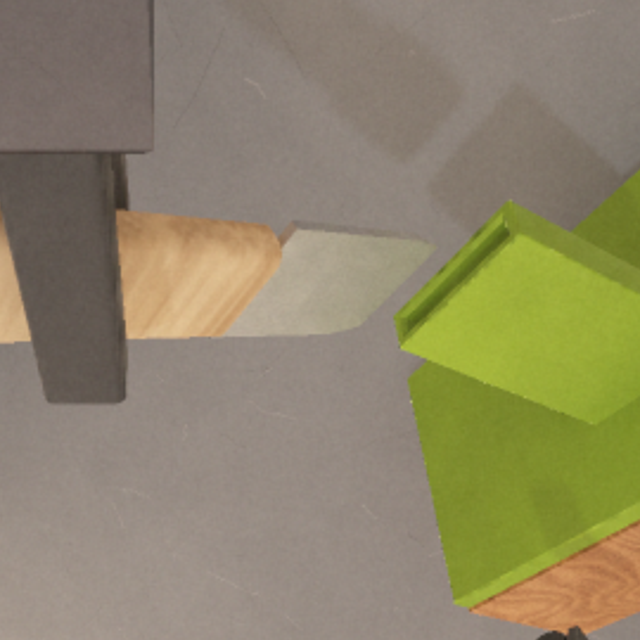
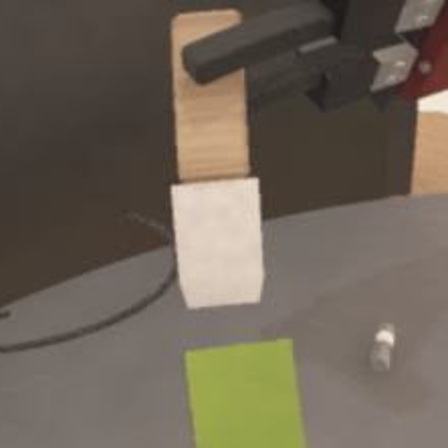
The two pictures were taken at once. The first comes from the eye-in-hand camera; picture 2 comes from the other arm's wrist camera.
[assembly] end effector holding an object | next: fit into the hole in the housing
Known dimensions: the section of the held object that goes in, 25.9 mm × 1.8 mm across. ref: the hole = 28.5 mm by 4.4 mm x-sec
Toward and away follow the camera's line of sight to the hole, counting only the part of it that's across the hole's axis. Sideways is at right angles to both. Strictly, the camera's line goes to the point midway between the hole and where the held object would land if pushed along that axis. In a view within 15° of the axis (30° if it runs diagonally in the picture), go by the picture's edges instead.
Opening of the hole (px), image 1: (450, 278)
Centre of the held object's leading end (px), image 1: (394, 287)
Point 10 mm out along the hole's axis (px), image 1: (412, 261)
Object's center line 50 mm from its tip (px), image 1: (198, 281)
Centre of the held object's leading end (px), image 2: (223, 304)
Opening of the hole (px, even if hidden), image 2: (237, 347)
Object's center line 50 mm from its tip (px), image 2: (212, 149)
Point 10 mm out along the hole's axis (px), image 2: (234, 317)
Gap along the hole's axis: 13.3 mm
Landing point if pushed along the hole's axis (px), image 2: (228, 344)
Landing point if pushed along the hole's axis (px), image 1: (446, 309)

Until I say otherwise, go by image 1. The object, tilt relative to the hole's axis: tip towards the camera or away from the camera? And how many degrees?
Away, 24°

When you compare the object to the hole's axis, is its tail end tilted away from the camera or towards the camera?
Towards

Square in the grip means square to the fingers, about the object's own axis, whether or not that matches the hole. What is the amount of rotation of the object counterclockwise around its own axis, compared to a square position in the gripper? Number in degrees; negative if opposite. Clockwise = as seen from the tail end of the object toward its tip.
1

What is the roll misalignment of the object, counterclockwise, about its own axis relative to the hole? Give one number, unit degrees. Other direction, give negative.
0

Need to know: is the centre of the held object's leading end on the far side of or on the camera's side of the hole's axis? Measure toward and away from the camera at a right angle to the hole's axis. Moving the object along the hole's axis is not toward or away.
Camera's side

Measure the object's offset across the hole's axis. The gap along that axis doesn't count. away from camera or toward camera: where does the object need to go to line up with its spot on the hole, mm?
away from camera, 3.7 mm

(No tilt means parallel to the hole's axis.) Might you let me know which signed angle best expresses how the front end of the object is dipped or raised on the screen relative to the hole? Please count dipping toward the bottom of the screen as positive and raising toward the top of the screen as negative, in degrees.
-12°

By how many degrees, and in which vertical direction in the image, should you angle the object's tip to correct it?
12° down

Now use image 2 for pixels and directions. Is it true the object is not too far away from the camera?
Yes

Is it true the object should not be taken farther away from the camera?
No
